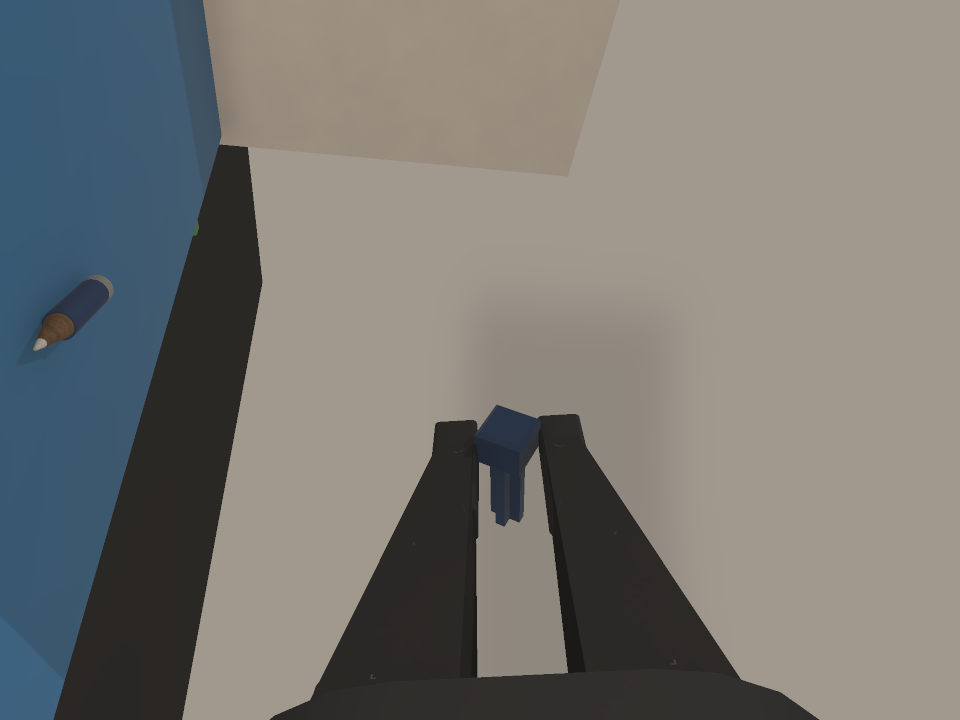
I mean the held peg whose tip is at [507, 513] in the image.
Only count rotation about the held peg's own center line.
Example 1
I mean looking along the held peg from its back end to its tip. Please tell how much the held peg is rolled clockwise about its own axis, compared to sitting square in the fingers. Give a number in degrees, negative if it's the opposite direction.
29
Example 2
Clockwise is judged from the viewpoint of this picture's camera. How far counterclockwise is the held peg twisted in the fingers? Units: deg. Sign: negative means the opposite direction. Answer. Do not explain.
-29
